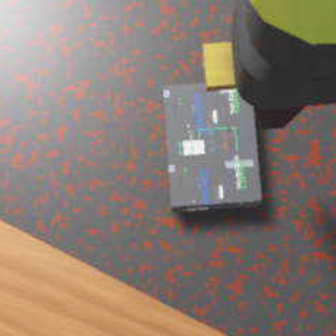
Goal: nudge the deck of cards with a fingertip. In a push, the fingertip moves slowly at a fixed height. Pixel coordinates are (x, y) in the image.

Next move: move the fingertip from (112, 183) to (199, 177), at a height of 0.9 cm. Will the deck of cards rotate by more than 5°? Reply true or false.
true
